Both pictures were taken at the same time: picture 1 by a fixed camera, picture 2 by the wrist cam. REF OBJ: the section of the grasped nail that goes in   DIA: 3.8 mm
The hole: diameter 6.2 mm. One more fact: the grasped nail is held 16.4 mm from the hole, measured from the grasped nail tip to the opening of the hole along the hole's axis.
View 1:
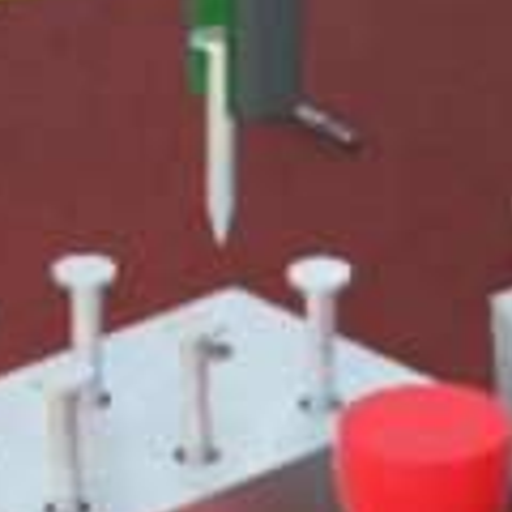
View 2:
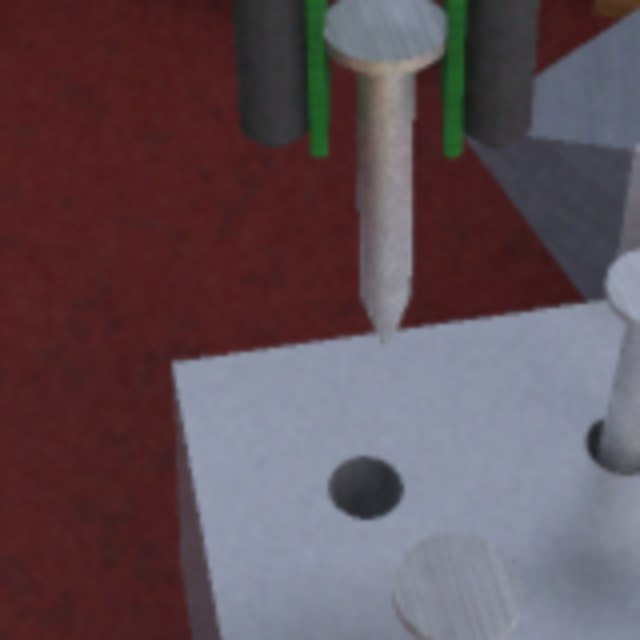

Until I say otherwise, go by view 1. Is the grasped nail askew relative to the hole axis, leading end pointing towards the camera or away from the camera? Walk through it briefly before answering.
If it were straight, the grasped nail would be seen about 66° from end-on
It's seen about 70° from end-on
Its top leans 70 - 66 = 4° away from the camera, so its leading end points towards the camera
=> towards
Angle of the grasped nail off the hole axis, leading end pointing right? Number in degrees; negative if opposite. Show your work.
Leading end at (220, 243)
20 mm back along its center line: (221, 104)
If it were straight, that would be at (217, 108)
The difference has a component of 3.9 px right
At about 7.37 px/mm, that's 3.9 / 7.37 = 0.5 mm
Its top leans asin(0.5 / 20) = 1° that way, so its leading end points left
=> -1
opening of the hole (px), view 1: (212, 351)
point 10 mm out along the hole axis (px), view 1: (211, 286)
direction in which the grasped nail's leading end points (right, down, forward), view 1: [-0.02, 0.89, 0.46]
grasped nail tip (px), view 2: (385, 345)
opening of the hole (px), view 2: (365, 487)
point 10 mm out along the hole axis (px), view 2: (372, 410)
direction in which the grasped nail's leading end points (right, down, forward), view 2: [0.00, 0.80, 0.60]
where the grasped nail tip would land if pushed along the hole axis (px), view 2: (374, 475)
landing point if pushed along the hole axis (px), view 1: (222, 351)
